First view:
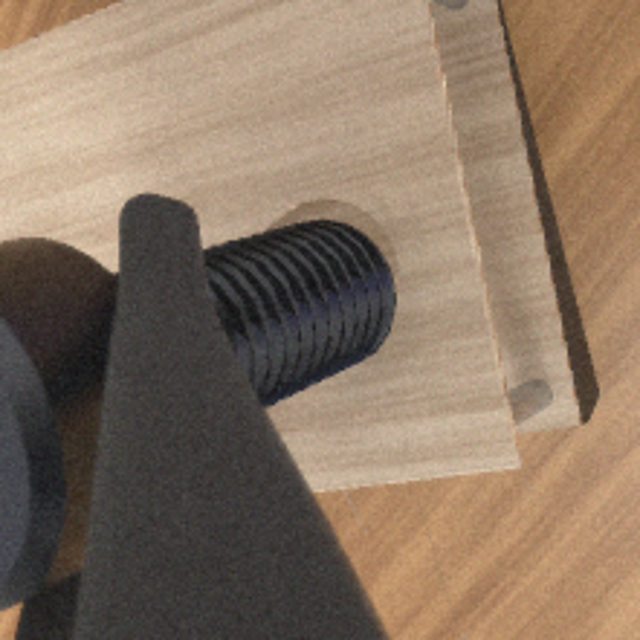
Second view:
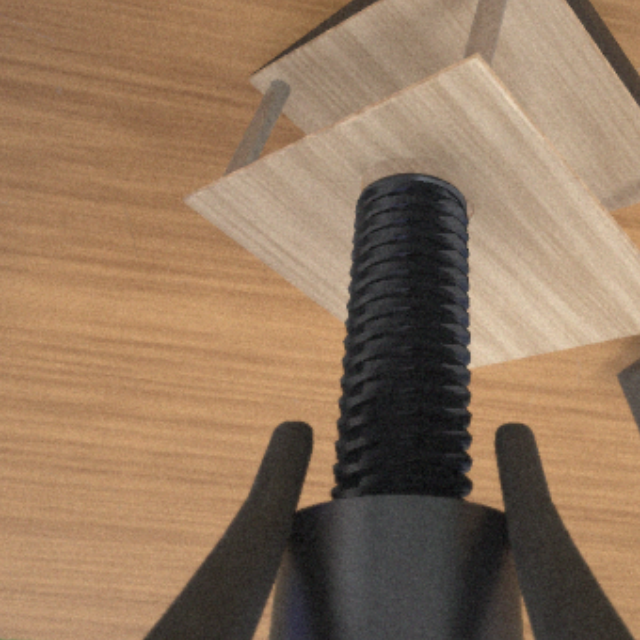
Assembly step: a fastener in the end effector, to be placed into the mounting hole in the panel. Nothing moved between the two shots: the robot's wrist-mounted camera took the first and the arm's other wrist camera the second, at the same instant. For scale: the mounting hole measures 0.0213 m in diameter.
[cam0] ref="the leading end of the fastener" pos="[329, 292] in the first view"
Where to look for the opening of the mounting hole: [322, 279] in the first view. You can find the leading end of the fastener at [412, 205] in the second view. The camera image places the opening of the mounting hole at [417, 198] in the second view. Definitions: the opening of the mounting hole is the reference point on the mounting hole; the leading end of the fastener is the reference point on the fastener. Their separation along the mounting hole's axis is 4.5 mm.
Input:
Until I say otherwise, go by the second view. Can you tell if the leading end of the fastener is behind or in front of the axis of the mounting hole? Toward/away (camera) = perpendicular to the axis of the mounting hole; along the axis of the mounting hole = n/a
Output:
In front
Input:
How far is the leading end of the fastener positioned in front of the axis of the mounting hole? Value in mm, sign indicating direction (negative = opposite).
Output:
3.3
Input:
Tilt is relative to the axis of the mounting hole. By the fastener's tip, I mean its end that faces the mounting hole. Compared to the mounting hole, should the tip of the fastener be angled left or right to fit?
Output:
Right.
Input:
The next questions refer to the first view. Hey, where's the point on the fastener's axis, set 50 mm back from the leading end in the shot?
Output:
[76, 388]
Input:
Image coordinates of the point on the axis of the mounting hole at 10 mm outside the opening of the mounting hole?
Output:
[291, 281]
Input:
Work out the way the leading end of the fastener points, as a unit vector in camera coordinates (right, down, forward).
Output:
[0.63, -0.24, 0.74]
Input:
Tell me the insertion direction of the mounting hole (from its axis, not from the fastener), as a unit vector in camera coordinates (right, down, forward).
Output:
[0.53, -0.10, 0.84]
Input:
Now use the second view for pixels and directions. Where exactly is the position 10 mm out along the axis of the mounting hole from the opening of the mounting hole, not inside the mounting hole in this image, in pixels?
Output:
[405, 241]
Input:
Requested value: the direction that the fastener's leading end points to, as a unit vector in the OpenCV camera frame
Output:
[-0.01, -0.80, 0.60]
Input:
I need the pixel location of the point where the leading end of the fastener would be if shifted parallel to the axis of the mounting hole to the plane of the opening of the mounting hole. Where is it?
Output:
[417, 186]
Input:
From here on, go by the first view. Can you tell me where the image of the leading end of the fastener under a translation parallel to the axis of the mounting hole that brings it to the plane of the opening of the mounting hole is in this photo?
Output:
[342, 290]
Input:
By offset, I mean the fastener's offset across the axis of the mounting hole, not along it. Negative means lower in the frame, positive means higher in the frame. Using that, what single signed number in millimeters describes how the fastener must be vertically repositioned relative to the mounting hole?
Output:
+1.9 mm
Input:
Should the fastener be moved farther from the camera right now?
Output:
Yes
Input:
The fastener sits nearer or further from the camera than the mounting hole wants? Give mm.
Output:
Nearer, 2.7 mm.
